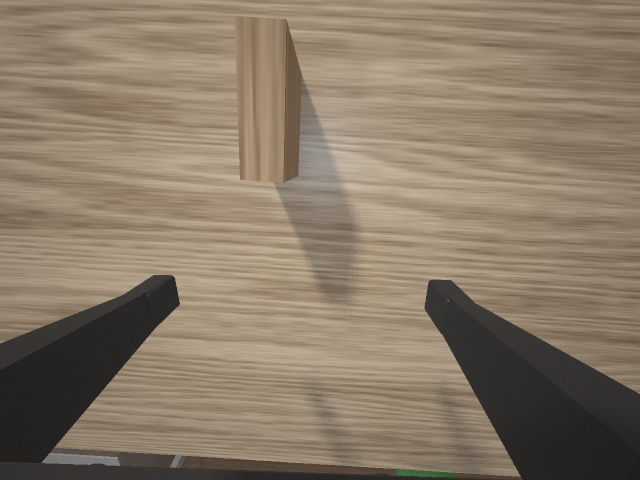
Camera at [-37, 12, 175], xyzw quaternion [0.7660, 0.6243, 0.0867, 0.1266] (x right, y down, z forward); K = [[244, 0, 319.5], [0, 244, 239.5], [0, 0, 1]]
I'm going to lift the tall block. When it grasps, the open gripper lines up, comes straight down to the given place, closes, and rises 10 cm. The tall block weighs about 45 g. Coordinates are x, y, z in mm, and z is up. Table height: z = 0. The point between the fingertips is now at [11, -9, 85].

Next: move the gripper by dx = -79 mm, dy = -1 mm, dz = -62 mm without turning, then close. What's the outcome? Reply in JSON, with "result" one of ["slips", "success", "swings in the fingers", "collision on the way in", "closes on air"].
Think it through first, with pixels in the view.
Open fingertips: [187, 115] and [369, 115]
Their height above the table: 23 mm
Way in: clear.
The fingers overlap it by 38 mm from their tips.
Width at the pads: 19 mm
Once gripped, the pads press on it head-on.
Weight: about 45 g
Center of mass: [275, 119], 3 mm horizontally from the middle of where it's gripped
The pads can hold that.
Answer: {"result": "success"}

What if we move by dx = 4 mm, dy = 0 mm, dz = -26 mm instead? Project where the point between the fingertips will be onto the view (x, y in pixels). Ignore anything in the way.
[307, 274]

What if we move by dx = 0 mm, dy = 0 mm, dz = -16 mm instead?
[303, 275]

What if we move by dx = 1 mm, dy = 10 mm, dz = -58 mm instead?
[325, 244]

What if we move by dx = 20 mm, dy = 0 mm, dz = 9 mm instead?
[309, 347]

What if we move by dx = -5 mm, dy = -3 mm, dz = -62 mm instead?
[303, 238]

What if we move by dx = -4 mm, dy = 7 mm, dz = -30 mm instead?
[318, 254]
